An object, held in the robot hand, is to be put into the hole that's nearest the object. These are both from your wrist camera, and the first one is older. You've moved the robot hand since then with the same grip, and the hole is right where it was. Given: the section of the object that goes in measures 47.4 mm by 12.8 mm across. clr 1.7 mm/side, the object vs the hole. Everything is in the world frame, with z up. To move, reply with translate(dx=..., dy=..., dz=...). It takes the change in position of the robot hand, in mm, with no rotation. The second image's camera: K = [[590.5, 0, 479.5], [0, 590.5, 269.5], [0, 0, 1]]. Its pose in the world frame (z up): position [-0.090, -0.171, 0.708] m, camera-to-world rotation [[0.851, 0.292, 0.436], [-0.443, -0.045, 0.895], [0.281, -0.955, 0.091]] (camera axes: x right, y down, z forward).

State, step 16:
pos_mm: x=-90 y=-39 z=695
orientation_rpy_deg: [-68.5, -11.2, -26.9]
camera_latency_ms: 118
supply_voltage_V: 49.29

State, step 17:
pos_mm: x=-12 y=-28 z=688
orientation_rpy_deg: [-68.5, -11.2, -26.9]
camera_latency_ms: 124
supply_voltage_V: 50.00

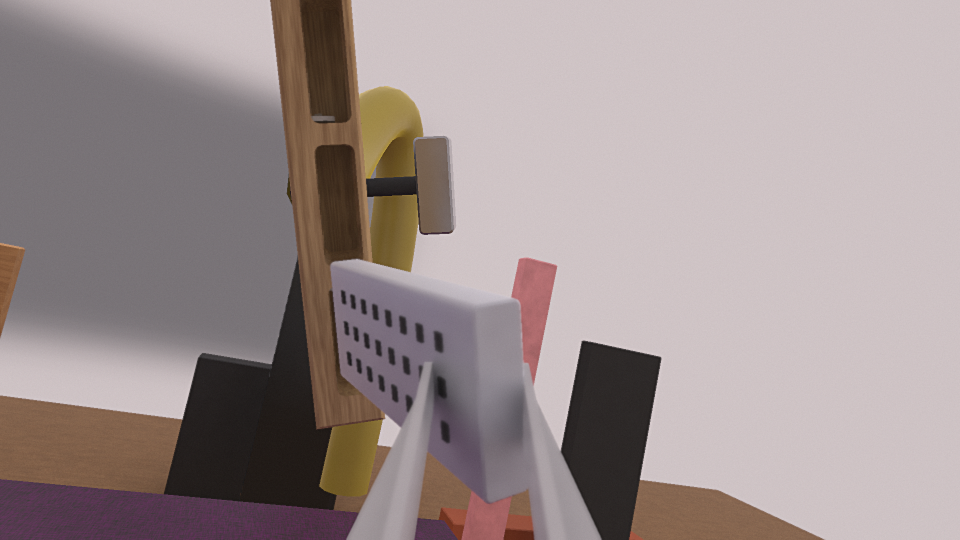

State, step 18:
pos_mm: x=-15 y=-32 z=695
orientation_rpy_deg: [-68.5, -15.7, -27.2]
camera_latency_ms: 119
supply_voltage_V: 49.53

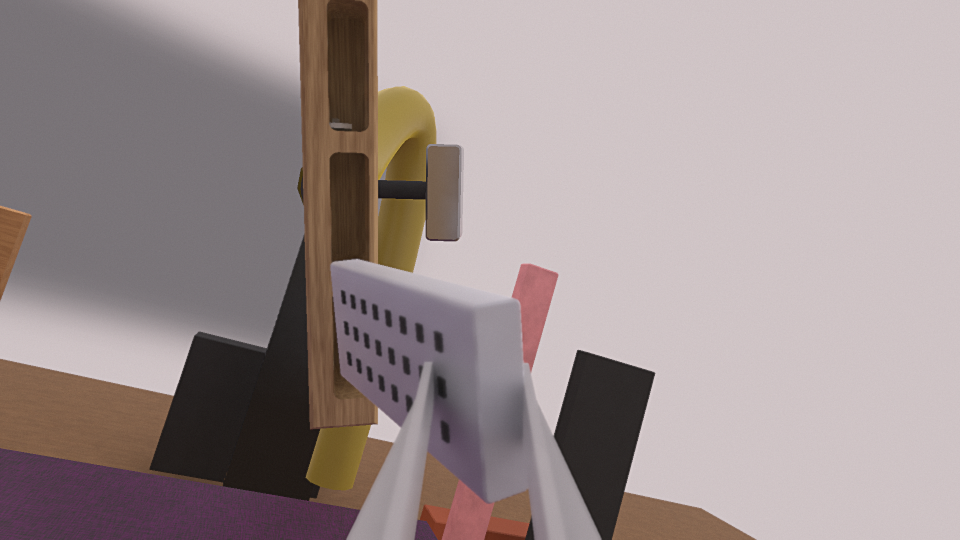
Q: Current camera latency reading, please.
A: 119 ms

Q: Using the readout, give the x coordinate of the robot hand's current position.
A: -15 mm

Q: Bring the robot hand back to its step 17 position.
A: translate(dx=3, dy=4, dz=-7)
